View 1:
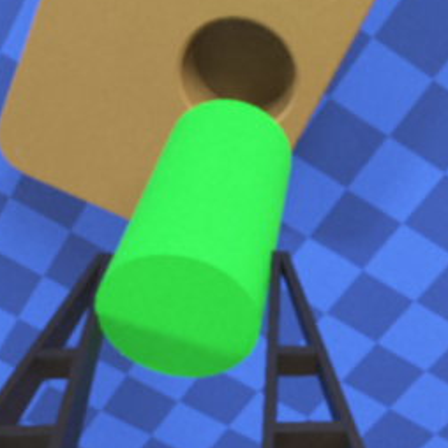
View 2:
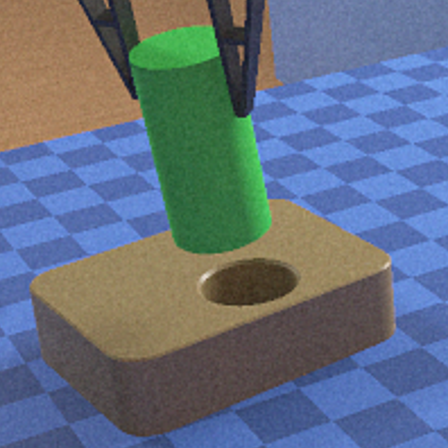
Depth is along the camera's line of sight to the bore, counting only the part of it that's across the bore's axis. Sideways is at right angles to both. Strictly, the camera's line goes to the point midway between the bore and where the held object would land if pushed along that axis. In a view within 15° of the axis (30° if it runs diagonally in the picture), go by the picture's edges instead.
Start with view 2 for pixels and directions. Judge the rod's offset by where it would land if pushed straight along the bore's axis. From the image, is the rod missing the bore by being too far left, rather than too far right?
Yes
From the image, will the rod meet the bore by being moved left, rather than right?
No
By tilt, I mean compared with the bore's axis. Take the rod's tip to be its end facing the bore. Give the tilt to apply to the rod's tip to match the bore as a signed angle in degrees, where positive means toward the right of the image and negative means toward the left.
-5°
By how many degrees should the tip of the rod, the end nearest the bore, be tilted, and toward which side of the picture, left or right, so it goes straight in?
5° to the left
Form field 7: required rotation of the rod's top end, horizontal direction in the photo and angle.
Right, 5°
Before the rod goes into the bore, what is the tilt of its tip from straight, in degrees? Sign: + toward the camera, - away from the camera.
-4°
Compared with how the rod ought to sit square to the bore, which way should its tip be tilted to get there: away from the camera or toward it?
Toward it
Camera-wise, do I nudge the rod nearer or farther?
farther
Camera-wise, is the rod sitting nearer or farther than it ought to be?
nearer
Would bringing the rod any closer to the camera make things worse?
Yes
